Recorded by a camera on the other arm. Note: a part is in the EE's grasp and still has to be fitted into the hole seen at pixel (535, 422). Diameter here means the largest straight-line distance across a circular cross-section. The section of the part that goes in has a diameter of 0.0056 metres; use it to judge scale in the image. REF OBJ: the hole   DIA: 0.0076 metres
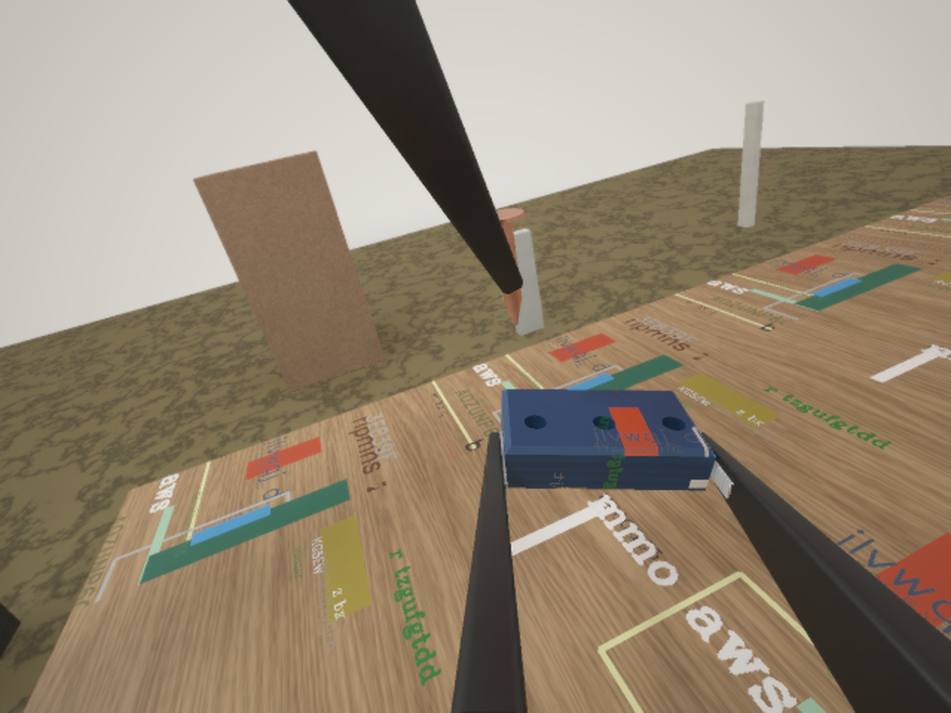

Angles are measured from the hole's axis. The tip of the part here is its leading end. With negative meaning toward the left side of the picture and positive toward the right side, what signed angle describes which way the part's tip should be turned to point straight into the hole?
-10°
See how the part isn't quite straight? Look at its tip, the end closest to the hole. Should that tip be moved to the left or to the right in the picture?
Left
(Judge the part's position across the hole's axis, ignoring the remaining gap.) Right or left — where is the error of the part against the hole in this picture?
Left
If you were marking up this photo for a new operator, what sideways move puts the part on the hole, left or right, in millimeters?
Right, 7.8 mm
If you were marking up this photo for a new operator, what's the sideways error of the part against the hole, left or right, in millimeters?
Left, 7.8 mm
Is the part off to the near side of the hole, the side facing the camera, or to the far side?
near
